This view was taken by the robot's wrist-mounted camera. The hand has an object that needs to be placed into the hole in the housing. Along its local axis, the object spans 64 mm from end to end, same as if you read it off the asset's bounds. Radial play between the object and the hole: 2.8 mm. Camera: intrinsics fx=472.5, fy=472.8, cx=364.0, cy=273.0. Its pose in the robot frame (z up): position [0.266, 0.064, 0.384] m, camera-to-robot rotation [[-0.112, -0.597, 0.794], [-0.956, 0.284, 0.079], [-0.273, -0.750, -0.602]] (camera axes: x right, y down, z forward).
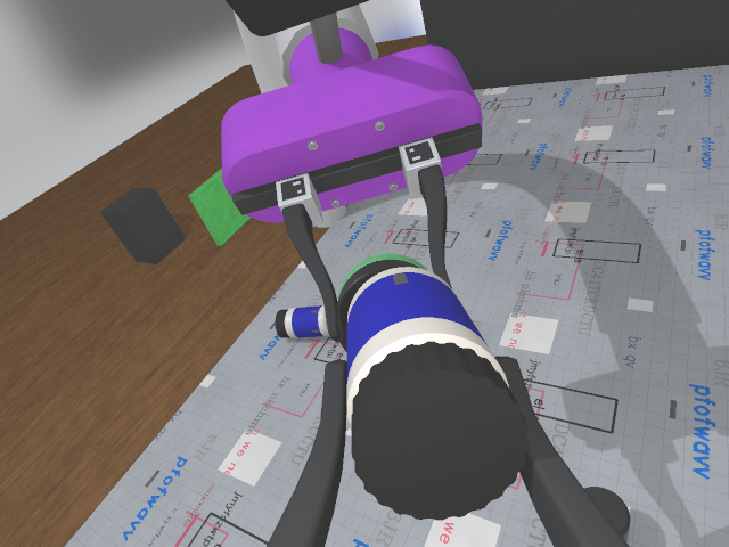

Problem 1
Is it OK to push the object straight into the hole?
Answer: Not yet. Move the object 4 mm left and 13 mm away from the camera. Then guide it straight in.
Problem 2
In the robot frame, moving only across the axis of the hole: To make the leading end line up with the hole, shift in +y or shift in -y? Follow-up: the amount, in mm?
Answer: +y, 6 mm
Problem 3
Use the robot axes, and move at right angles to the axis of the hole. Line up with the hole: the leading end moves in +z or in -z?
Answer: -z
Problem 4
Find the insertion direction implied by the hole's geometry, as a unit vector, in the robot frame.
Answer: [0.93, 0.00, -0.37]
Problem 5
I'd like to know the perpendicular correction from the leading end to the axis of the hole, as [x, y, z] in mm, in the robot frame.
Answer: [-4.5, 5.6, -11.3]
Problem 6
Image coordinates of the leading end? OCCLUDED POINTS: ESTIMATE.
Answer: [403, 318]
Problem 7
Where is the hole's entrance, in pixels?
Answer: [391, 322]
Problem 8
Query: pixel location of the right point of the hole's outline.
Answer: [445, 312]
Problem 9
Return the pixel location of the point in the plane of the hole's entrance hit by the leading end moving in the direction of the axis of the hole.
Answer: [397, 290]
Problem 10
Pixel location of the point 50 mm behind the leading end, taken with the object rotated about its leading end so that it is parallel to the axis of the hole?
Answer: [422, 402]
